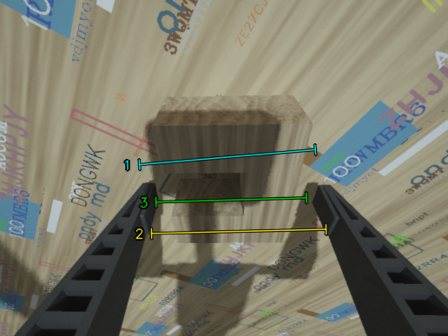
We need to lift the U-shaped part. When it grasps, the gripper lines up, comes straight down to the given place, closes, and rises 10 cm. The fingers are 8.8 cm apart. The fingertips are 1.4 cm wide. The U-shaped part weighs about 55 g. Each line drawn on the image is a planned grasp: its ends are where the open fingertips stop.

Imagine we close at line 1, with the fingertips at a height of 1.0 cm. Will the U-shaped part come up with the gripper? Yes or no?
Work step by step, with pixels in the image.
Open fingertips: [139, 164] and [315, 149]
Way in: clear.
The fingers overlap it by 1.8 cm from their tips.
Width at the pads: 5.8 cm
Once gripped, the pads press on it head-on.
Weight: about 55 g
Center of mass: [236, 175], 1.2 cm horizontally from the middle of where it's gripped
The pads can hold that.
Answer: Yes
